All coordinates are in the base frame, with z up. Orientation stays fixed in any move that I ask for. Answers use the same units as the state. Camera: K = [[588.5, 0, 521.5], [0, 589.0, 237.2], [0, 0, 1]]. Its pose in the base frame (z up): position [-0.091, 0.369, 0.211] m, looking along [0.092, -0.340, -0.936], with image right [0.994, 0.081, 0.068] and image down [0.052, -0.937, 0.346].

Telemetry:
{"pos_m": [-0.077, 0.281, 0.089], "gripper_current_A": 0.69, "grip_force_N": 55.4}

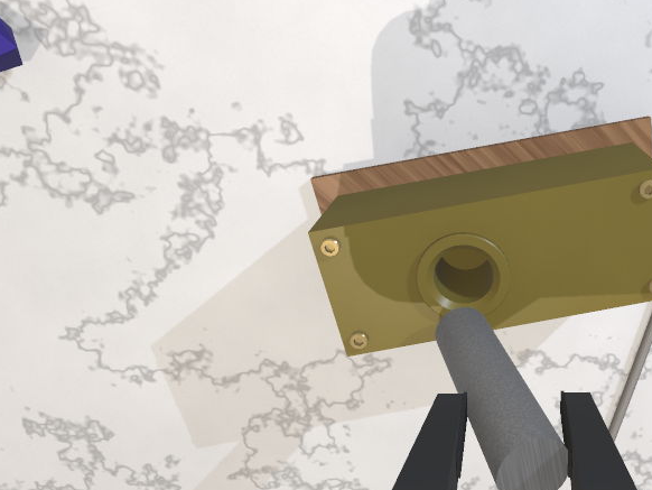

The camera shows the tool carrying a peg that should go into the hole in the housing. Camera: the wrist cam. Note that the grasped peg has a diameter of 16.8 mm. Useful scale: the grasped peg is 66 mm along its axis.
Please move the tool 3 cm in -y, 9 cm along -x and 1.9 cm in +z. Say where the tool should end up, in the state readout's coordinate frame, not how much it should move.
[-0.167, 0.251, 0.108]
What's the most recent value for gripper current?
0.69 A
